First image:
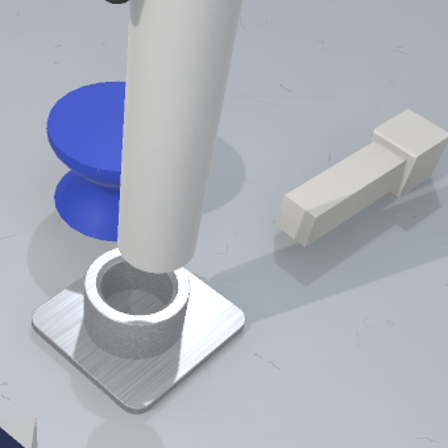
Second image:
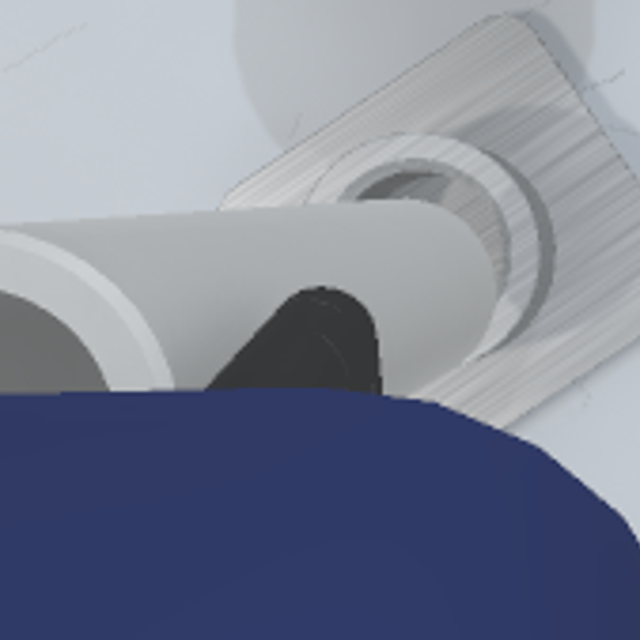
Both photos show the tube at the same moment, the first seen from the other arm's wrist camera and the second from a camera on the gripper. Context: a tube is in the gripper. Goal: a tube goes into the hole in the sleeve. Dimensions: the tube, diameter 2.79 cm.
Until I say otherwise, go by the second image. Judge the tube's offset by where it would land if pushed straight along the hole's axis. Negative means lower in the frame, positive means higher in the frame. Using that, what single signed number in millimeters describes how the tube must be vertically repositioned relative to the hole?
+5.5 mm
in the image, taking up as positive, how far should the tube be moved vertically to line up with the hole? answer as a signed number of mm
+5.5 mm
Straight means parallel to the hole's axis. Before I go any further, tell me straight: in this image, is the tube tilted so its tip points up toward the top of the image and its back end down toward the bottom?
Yes
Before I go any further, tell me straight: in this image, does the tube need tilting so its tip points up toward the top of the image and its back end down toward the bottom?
No
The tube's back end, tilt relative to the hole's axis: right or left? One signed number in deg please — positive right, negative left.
-1
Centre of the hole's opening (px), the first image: (137, 283)
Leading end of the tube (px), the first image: (156, 242)
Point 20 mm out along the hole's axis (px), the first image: (140, 247)
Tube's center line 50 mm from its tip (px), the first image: (170, 129)
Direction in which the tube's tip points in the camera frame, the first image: [-0.03, 0.56, 0.83]
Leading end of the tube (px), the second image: (403, 290)
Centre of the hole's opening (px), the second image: (416, 253)
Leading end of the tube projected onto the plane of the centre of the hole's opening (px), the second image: (441, 285)
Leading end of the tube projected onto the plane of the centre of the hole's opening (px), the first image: (150, 292)
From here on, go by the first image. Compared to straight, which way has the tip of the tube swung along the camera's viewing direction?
Away from the camera
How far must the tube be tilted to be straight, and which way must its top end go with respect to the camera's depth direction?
3 degrees, top end away from the camera
